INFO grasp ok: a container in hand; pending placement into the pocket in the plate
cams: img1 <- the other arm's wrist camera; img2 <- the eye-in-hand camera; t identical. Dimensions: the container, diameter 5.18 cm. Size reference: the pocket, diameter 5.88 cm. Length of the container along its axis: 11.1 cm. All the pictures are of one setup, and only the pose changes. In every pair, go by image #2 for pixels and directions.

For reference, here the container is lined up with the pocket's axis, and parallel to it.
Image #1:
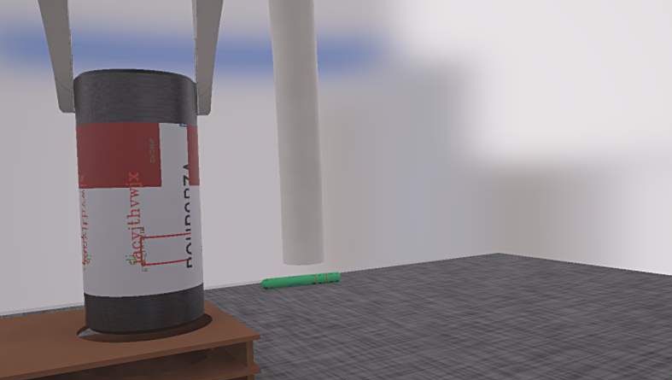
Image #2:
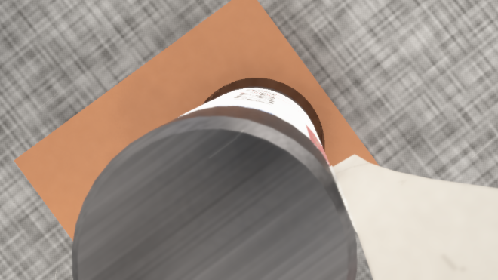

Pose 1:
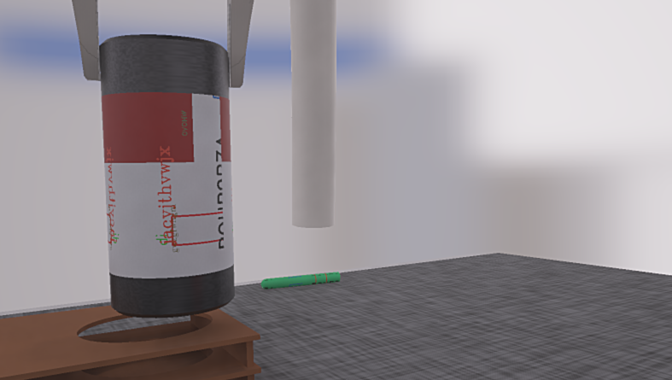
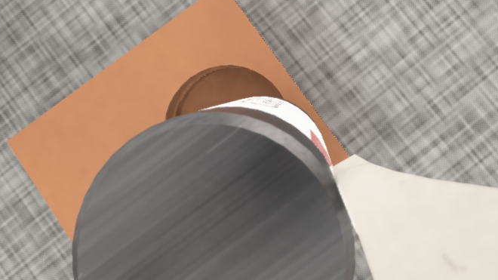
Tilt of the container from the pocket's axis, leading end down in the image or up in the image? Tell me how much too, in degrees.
2.0° up
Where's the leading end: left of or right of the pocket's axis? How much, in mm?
19 mm right
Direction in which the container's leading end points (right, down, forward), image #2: [0.04, 0.04, 1.00]

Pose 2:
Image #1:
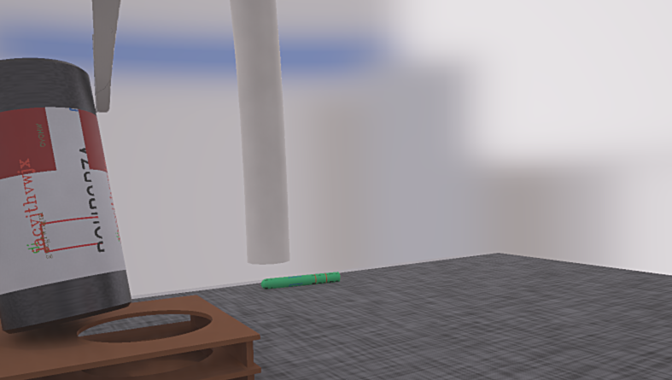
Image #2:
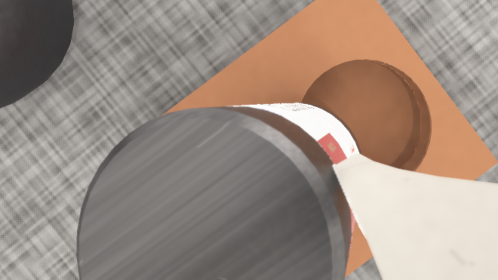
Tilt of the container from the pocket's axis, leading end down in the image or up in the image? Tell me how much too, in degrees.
4.4° down
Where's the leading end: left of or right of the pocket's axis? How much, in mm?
28 mm left
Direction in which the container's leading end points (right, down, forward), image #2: [0.19, 0.08, 0.98]

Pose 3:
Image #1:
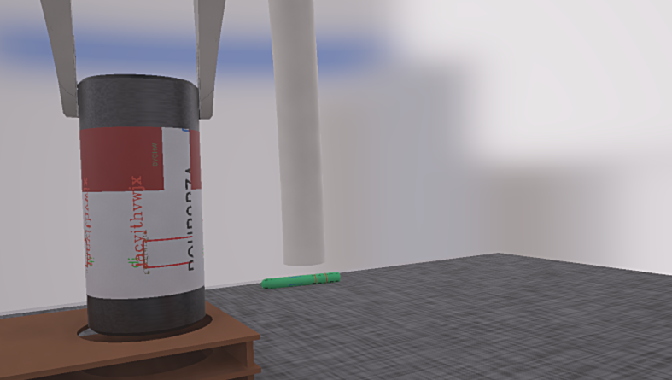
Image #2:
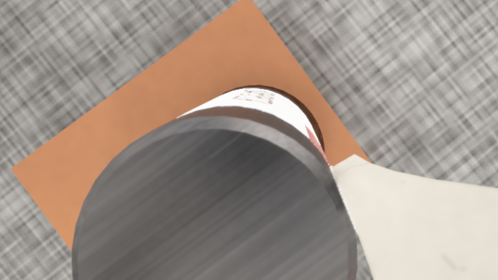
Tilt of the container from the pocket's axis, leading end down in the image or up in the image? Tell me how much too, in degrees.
0.0°
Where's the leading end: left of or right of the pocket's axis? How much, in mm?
1 mm left
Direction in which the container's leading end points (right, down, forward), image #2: [-0.01, 0.00, 1.00]

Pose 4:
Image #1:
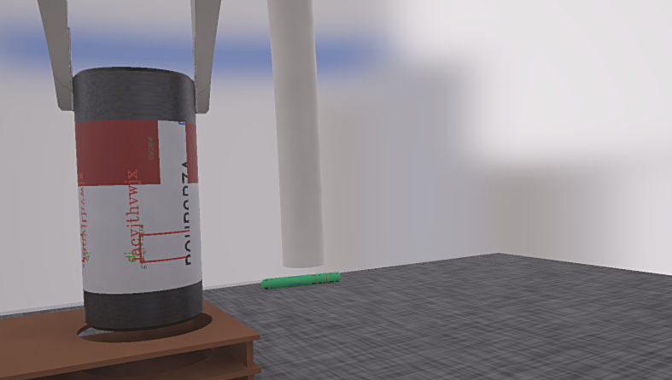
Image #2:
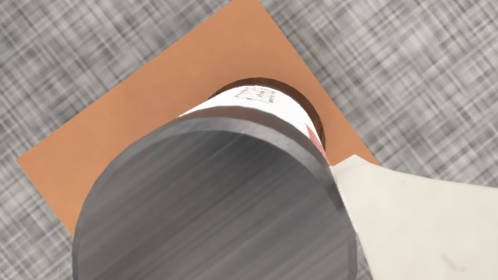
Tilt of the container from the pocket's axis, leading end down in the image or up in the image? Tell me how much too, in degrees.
0.1° up
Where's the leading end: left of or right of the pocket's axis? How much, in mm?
1 mm left
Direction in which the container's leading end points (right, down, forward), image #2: [0.00, -0.01, 1.00]
